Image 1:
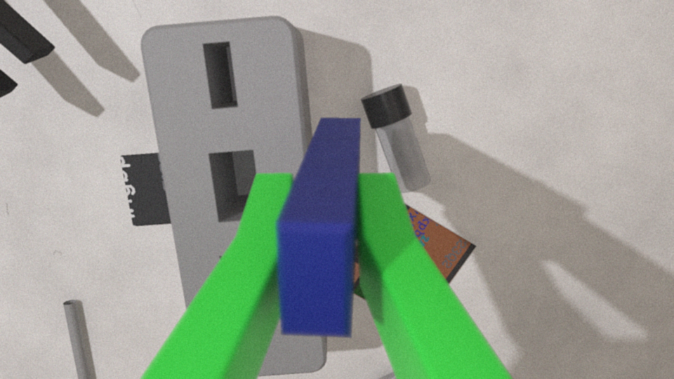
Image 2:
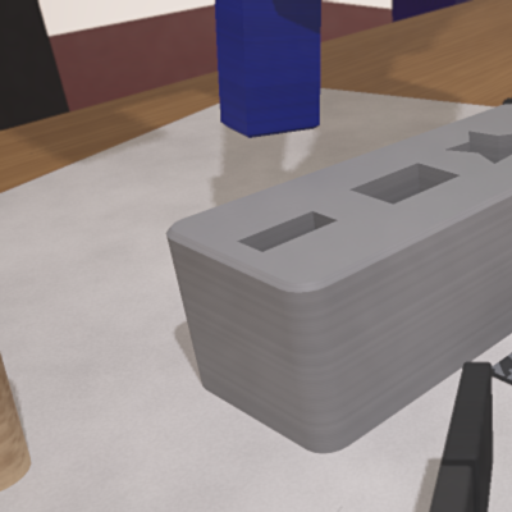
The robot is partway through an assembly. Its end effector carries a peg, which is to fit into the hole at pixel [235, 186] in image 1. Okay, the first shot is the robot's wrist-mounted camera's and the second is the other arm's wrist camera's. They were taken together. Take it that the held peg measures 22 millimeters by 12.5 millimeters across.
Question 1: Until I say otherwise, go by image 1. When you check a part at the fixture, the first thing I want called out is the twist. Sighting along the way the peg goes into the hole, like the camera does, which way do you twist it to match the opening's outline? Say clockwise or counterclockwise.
counterclockwise
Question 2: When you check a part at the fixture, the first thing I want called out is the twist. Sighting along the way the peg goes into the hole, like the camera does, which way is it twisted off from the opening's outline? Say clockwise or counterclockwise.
clockwise
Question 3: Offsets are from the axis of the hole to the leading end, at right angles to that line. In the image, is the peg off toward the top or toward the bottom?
Top
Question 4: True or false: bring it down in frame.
True
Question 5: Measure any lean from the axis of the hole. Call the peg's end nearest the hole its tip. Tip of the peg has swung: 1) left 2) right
2
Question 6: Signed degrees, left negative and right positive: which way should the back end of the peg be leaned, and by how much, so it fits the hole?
+4°
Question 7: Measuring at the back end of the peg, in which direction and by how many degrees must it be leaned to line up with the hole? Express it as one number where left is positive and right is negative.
-4°
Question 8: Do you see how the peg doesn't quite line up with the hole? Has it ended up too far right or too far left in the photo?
It's ended up too far right.
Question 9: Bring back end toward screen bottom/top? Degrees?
Toward screen top, 6°
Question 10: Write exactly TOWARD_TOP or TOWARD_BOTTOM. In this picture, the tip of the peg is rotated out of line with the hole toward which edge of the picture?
TOWARD_TOP
